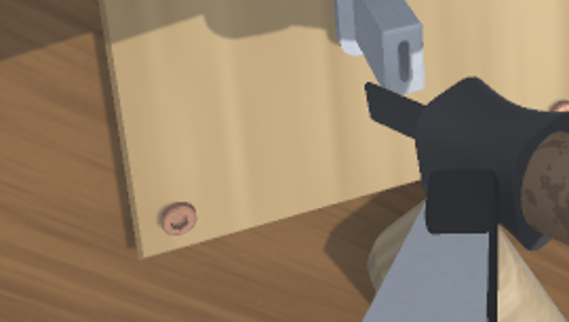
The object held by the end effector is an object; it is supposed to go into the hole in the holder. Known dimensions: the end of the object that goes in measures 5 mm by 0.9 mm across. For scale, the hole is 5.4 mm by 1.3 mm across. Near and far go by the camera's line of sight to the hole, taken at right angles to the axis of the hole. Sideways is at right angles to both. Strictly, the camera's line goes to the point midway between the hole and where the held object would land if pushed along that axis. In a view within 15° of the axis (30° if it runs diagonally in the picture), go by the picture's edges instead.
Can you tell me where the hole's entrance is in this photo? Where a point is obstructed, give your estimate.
(405, 62)

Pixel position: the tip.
(370, 100)

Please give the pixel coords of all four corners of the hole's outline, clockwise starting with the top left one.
(398, 43), (409, 41), (411, 81), (401, 83)

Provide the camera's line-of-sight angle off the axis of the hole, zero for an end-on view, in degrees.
33.6 degrees

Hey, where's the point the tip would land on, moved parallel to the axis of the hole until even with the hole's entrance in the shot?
(367, 95)

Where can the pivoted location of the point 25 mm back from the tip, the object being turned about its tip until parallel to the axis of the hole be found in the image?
(439, 238)

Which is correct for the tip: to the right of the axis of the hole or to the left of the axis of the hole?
left

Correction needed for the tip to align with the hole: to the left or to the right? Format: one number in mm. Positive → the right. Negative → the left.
5.5

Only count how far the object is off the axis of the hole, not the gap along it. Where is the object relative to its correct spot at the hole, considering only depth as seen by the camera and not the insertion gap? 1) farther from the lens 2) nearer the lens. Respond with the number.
1

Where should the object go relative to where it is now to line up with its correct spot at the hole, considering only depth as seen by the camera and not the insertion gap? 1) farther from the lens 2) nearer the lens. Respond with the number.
2

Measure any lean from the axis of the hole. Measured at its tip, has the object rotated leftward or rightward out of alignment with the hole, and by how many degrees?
Leftward, 25.3°

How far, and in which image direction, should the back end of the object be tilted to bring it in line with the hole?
25.3° to the left
